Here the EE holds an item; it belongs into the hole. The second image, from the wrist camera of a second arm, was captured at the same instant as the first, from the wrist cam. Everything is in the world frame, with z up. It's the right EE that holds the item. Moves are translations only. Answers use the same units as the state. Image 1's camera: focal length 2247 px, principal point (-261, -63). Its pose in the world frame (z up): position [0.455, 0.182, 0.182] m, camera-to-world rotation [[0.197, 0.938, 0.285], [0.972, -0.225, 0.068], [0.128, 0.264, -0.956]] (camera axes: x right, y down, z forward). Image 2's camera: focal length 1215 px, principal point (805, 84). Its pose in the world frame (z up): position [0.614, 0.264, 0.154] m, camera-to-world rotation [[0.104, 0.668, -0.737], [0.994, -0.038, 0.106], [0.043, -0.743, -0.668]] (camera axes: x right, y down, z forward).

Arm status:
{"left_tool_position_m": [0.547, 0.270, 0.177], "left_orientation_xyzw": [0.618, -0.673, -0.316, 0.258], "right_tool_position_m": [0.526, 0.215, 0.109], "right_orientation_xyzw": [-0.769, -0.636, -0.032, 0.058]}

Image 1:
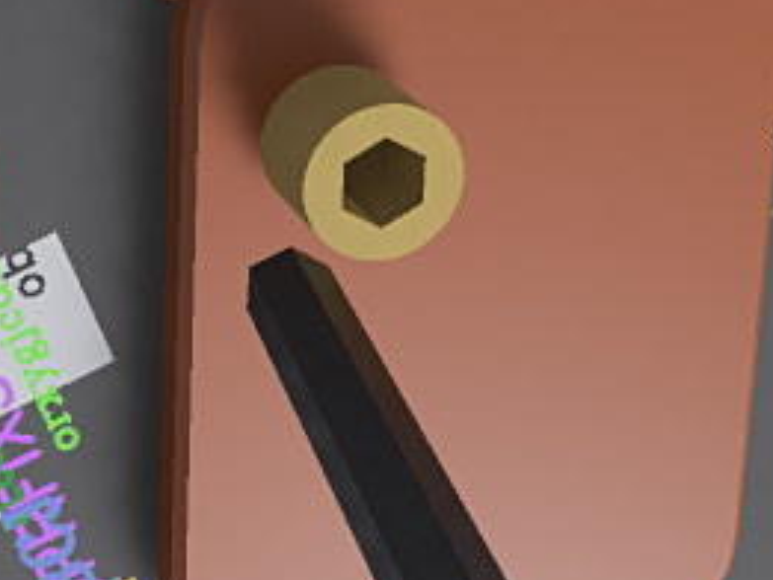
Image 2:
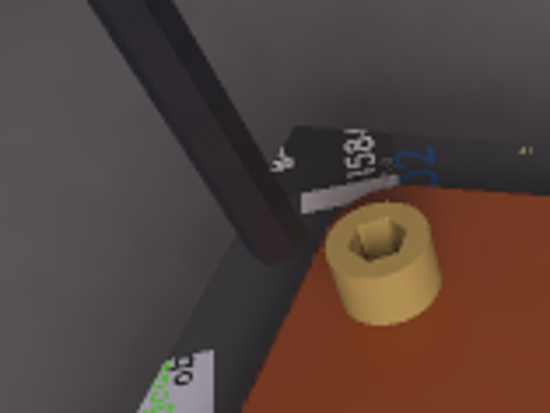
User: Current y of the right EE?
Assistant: 0.215
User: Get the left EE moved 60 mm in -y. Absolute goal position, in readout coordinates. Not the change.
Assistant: [0.547, 0.210, 0.177]
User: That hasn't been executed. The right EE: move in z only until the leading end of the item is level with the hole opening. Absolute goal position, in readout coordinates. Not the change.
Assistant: [0.526, 0.215, 0.105]
